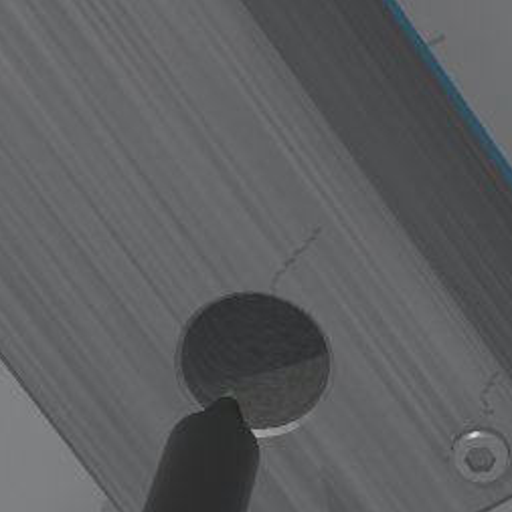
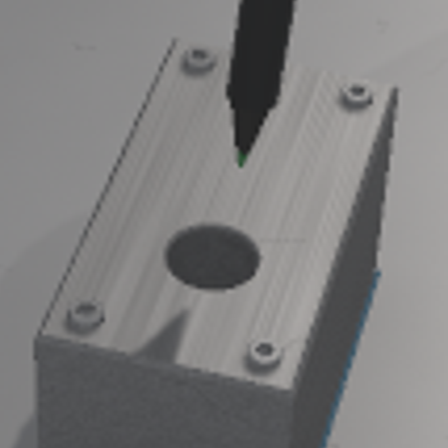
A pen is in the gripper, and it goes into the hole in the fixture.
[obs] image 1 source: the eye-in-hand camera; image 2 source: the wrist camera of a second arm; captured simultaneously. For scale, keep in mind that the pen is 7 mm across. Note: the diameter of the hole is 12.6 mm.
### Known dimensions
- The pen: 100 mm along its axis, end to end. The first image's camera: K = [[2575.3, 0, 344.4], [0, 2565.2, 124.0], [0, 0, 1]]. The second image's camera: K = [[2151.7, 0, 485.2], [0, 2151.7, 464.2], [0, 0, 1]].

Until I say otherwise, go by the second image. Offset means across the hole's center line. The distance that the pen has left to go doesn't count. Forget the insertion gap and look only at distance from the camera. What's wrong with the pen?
Too far from the camera.
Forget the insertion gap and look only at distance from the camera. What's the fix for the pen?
Move it toward the camera.
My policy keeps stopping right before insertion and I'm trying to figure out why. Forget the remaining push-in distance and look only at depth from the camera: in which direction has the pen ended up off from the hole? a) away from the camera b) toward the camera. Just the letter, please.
a
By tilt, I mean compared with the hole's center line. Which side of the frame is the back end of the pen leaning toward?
Right
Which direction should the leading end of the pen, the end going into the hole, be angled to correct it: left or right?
right
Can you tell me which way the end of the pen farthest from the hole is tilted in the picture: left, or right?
Right
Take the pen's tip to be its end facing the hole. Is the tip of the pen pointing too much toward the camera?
Yes
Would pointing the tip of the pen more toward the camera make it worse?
Yes
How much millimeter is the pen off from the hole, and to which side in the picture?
3.2 mm to the right
